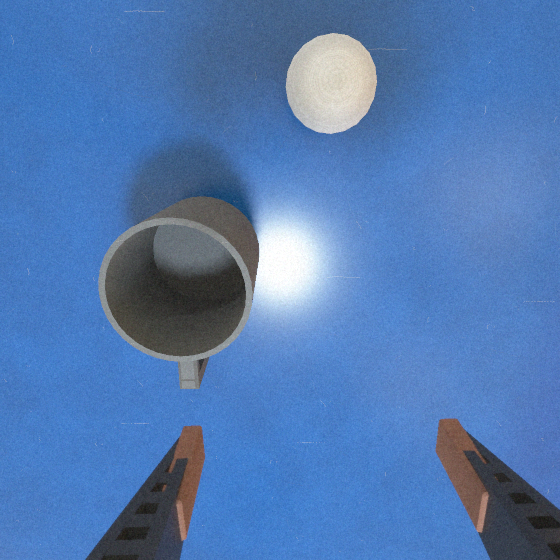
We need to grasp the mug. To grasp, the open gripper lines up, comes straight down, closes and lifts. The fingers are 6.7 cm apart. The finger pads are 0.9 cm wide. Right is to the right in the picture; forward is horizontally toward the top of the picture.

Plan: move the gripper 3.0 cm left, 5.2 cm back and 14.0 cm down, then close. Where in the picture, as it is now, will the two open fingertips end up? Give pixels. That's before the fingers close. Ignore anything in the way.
(199, 358) and (300, 355)

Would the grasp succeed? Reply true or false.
false

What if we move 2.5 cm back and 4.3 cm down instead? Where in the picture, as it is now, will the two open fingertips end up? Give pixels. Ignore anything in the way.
(225, 418) and (389, 414)

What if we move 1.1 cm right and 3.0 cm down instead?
(249, 383) and (435, 378)

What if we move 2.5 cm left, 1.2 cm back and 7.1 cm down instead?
(178, 356) and (322, 352)

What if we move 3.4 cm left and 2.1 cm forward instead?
(75, 378) and (322, 371)
